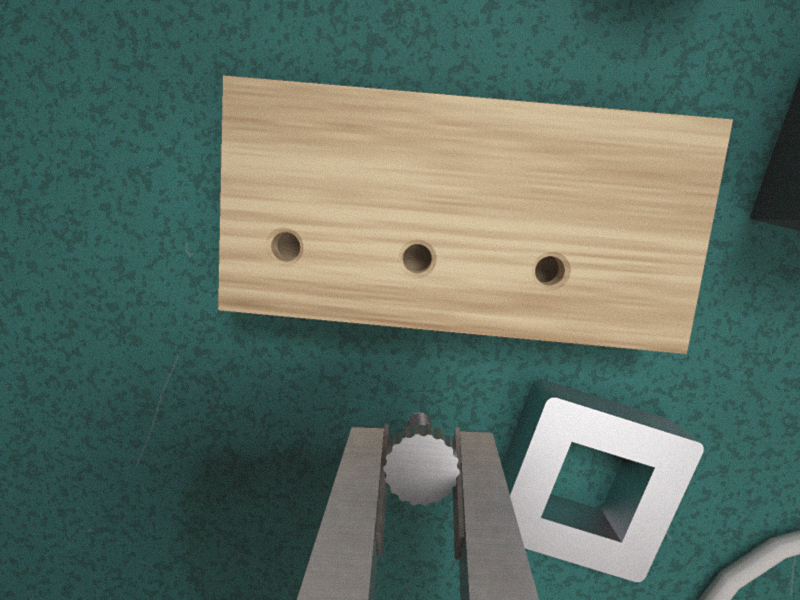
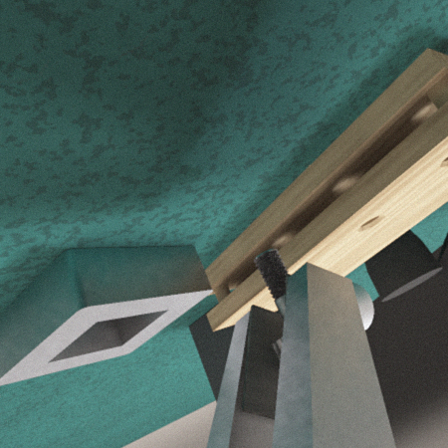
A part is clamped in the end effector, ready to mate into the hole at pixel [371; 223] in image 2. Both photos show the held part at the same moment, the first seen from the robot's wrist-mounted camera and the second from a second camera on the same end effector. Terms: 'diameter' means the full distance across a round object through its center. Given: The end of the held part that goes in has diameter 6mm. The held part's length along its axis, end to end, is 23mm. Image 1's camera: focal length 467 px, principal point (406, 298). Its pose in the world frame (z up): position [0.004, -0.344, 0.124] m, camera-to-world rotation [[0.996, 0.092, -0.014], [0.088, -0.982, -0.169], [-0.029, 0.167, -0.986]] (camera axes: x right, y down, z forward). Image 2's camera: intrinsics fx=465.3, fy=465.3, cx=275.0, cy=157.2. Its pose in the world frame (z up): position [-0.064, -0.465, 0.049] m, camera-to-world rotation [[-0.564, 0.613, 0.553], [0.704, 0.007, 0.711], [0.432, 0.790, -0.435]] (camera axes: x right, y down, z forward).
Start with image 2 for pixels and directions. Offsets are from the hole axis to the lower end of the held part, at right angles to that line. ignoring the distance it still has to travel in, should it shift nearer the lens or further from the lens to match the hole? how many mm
further from the lens, 28.4 mm
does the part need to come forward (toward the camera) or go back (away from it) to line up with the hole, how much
back, 28.4 mm
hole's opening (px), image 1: (417, 259)
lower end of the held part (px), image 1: (419, 423)
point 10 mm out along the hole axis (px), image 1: (416, 263)
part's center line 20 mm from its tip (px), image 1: (421, 463)
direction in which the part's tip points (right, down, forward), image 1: [0.01, -0.12, 0.99]
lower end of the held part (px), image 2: (265, 254)
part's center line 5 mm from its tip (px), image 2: (275, 274)
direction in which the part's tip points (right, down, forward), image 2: [-0.46, -0.80, 0.39]
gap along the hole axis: 1.4 mm
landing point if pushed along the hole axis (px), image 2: (262, 249)
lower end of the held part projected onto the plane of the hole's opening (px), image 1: (419, 421)
